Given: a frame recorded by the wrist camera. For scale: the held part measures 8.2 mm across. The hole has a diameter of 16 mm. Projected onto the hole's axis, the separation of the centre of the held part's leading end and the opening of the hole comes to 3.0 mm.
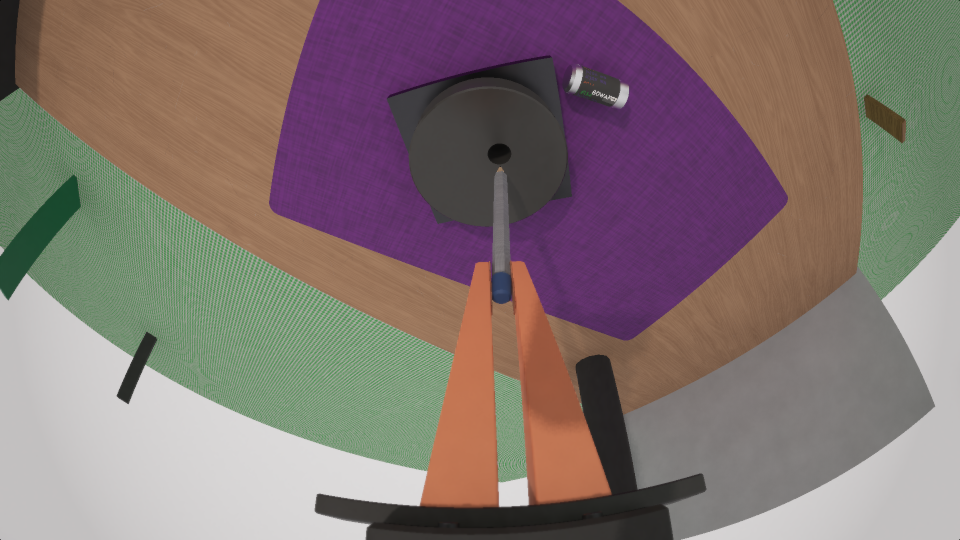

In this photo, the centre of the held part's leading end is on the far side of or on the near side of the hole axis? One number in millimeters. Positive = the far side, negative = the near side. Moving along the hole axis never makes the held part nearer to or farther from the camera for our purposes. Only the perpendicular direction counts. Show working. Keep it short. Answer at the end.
Leading end at (500, 166), hole at (499, 154)
Gap along the axis ≈ 3.0 mm
Pushed straight in, it lands at (500, 164)
Its miss has a component of 10.2 px to the far side
Scale that way ≈ 1.3 px/mm
Offset = 10.2 / 1.3 = 7.8 mm
=> 7.8
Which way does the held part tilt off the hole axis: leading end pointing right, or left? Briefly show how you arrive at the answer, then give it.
Leading end at (500, 166)
50 mm back along its center line: (500, 204)
If it were straight, that would be at (505, 207)
The difference has a component of 4.6 px left
At about 1.8 px/mm, that's 4.6 / 1.8 = 2.6 mm
Its tail end leans asin(2.6 / 50) = 3° that way, so its leading end points right
=> Right
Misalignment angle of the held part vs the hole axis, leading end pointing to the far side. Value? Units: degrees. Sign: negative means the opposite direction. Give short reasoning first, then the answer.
Leading end at (500, 166)
50 mm back along its center line: (500, 204)
If it were straight, that would be at (505, 207)
The difference has a component of 3.7 px to the near side
At about 1.48 px/mm, that's 3.7 / 1.48 = 2.5 mm
Its tail end leans asin(2.5 / 50) = 3° that way, so its leading end points to the far side
=> 3
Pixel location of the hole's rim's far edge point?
(500, 164)
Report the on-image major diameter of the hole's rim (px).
24 px
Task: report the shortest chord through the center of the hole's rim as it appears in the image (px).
21 px
